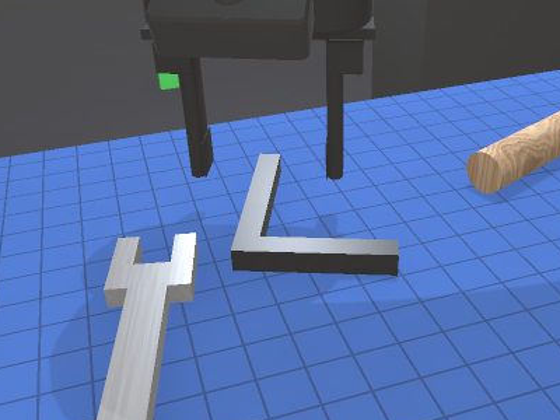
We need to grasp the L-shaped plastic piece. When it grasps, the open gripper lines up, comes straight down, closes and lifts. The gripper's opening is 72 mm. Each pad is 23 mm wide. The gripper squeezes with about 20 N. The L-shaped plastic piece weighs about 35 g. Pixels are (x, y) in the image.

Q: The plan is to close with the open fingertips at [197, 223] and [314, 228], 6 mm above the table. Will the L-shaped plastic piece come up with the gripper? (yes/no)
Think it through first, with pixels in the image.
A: Way in: clear.
The fingers overlap it by 8 mm from their tips.
Width at the pads: 14 mm
Once gripped, the pads press on it head-on.
Weight: about 35 g
Center of mass: [284, 224], 18 mm horizontally from the middle of where it's gripped
The pads can hold that.
Answer: yes
